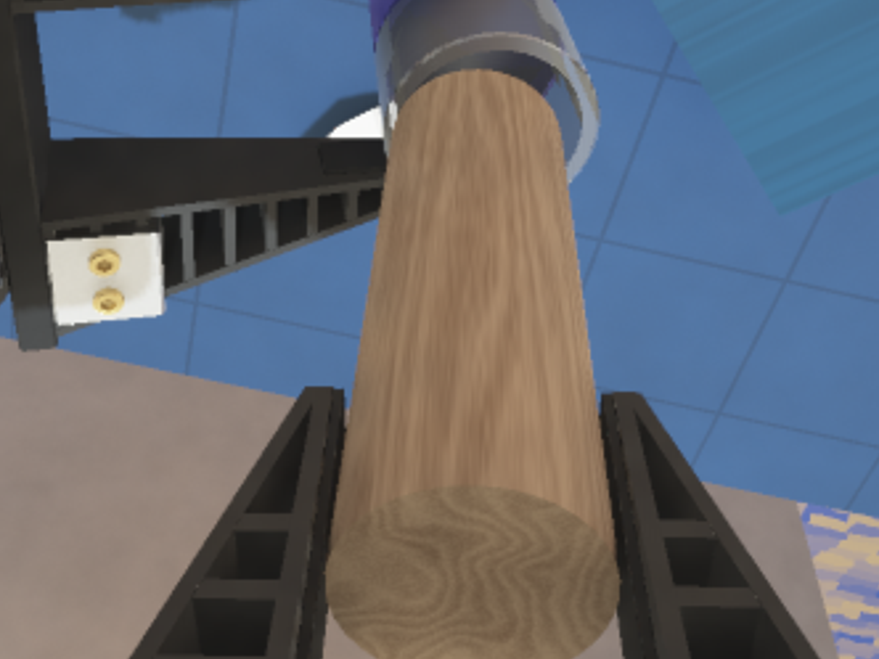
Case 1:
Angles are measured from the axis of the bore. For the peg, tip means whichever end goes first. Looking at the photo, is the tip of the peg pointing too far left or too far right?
It's pointing too far right.
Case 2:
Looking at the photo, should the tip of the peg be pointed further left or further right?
It should be pointed further left.
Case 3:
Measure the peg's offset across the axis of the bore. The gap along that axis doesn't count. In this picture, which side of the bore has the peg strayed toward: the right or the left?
It has strayed toward the left.
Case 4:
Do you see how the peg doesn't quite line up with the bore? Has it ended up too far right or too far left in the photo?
It's ended up too far left.
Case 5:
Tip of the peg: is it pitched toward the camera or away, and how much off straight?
Away, 5°
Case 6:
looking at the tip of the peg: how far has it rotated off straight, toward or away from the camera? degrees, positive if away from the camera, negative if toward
+5°
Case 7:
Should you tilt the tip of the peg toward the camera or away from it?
toward
